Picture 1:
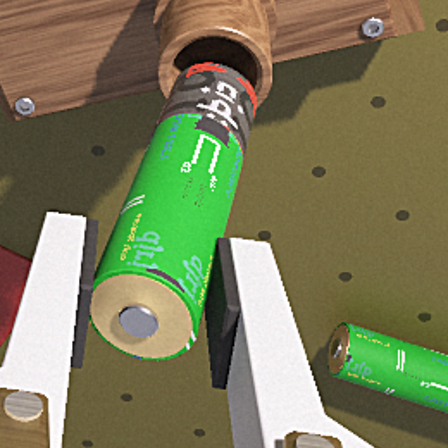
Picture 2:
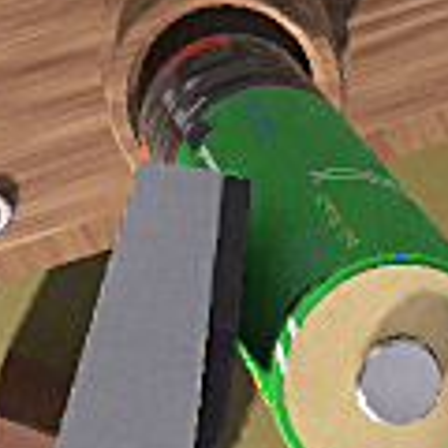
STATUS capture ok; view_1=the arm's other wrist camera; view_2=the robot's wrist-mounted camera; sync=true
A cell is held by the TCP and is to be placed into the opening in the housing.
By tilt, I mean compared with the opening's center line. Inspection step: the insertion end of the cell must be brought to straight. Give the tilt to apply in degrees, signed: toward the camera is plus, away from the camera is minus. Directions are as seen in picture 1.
2.0°
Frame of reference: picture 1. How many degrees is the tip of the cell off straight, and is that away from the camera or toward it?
2.0°, away from the camera
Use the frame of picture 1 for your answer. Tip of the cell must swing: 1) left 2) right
1
